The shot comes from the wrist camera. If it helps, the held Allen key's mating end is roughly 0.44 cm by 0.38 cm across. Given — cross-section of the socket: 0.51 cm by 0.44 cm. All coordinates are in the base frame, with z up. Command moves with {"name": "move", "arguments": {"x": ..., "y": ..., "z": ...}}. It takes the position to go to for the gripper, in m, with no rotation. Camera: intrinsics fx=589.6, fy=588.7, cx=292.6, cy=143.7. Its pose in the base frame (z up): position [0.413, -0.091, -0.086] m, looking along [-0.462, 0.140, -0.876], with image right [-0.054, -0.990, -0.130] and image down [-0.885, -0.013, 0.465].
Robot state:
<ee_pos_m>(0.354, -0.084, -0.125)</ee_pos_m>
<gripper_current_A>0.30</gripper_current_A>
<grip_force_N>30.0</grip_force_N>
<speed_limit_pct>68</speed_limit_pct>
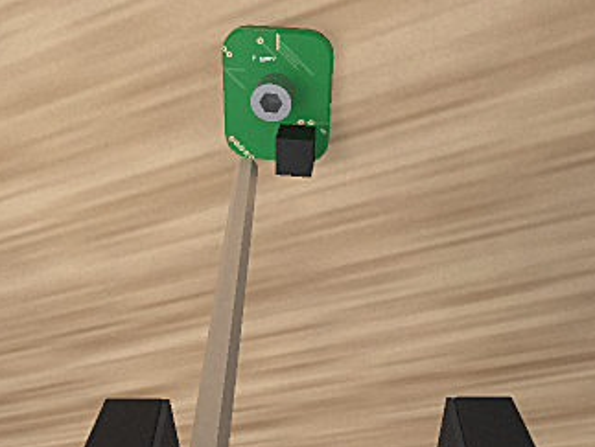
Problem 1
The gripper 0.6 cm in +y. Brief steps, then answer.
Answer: Now at (0.354, -0.084, -0.125)
Move by (0.000, 0.006, 0.000)
x: 0.354 + 0.000 = 0.354
y: -0.084 + 0.006 = -0.078
z: -0.125 + 0.000 = -0.125
=> {"name": "move", "arguments": {"x": 0.354, "y": -0.078, "z": -0.125}}
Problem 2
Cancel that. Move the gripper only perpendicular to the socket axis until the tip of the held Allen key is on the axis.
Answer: {"name": "move", "arguments": {"x": 0.360, "y": -0.086, "z": -0.125}}
